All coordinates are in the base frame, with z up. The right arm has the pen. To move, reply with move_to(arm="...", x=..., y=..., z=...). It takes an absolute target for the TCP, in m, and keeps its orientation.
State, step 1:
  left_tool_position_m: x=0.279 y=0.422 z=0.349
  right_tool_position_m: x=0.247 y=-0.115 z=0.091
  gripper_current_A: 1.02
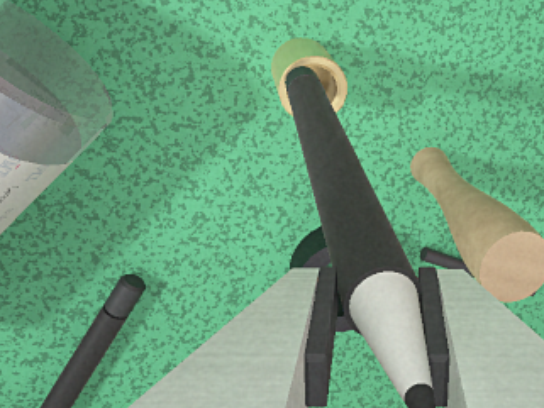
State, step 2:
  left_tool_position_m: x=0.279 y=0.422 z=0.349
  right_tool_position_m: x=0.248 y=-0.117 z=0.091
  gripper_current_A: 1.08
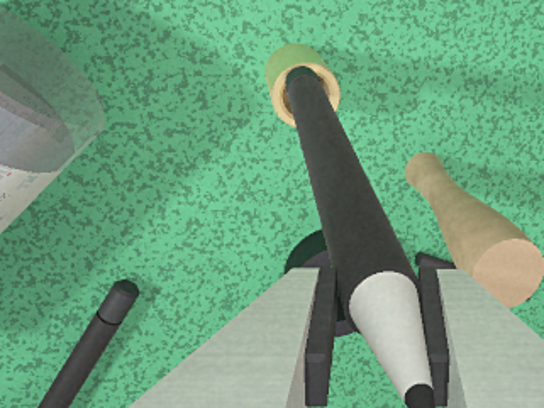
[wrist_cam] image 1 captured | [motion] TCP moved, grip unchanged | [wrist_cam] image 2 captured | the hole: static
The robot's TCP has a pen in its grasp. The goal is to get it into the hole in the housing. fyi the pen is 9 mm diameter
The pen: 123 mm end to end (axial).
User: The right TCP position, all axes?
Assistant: x=0.248 y=-0.117 z=0.091
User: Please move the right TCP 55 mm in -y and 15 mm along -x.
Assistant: move_to(arm="right", x=0.233, y=-0.172, z=0.091)
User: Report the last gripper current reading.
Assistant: 1.08 A
